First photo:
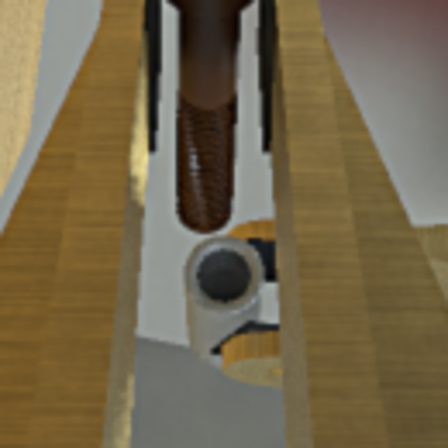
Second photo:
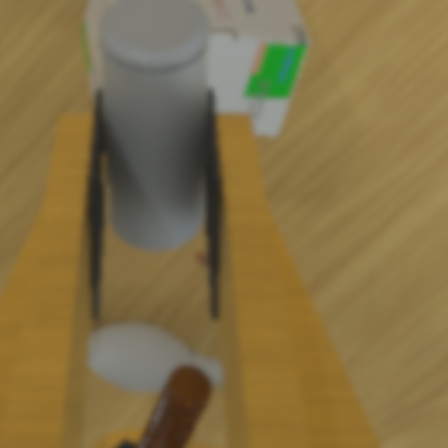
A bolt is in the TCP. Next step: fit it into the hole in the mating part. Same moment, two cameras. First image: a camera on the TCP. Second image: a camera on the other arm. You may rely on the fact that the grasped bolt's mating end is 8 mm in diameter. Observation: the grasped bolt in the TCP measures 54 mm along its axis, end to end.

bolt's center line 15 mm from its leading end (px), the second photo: (168, 431)
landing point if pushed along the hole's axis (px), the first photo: (206, 305)

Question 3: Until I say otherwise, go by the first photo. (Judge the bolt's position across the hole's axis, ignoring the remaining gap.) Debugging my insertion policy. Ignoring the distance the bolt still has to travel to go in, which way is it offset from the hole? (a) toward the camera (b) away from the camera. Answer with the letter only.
a

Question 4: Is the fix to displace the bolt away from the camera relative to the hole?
Yes
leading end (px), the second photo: (191, 383)
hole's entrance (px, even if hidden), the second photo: (156, 214)
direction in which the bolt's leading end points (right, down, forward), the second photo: [0.25, -0.72, -0.64]

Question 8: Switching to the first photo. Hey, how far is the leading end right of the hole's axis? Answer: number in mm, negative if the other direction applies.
-3.0
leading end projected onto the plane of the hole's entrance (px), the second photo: (194, 198)
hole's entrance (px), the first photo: (224, 273)
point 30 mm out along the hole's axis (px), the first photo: (225, 214)

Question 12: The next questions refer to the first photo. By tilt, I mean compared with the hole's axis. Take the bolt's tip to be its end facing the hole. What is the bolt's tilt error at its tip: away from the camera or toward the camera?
The tip is off by 15° toward the camera.

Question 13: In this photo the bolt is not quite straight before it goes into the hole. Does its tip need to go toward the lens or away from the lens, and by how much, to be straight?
Away from the lens, 15°
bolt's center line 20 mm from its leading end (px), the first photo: (206, 123)
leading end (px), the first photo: (204, 211)
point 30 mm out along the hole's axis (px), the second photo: (157, 338)
